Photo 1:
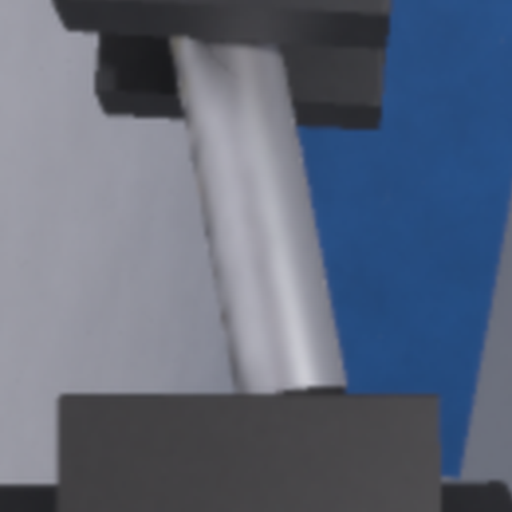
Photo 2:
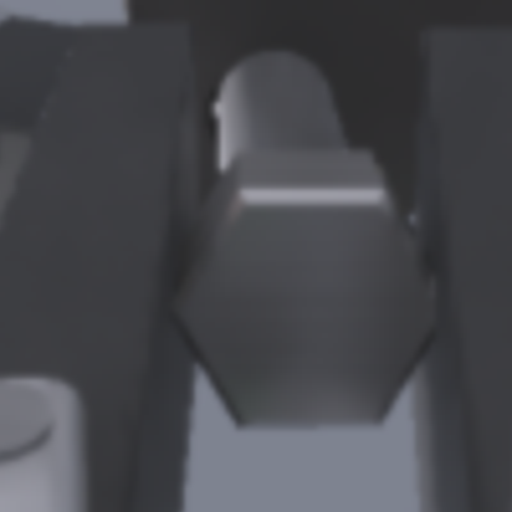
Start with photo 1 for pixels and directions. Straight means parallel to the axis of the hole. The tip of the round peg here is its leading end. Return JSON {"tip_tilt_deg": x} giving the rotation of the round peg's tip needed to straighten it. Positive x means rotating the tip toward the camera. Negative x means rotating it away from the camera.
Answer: {"tip_tilt_deg": -3.4}
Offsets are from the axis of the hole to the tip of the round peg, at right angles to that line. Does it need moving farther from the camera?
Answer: No.
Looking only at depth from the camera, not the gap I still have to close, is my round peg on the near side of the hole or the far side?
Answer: It's on the far side.
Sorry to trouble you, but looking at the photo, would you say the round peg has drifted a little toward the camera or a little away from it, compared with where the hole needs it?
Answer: away
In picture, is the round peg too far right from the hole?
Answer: No
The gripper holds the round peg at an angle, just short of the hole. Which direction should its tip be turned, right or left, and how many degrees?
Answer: Left, 10.2 degrees
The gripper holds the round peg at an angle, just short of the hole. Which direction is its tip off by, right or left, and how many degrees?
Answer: Right, 10.2 degrees
